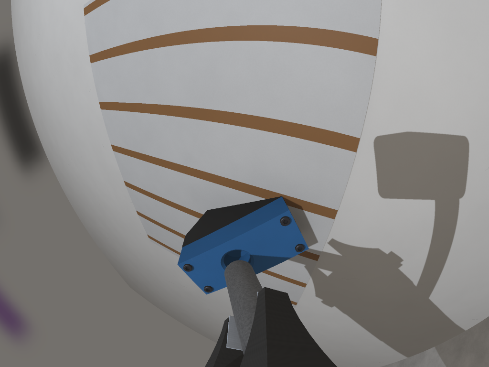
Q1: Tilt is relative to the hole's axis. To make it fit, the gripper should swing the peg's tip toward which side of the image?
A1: Right
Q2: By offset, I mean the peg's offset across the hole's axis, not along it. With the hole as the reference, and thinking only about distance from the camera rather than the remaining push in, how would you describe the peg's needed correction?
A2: Further from the camera
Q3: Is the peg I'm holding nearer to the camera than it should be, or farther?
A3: It's nearer than it should be.
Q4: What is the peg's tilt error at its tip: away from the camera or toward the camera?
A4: The tip is off by 13.1° away from the camera.
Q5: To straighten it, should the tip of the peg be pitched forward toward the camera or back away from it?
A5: The tip should be pitched forward toward the camera.
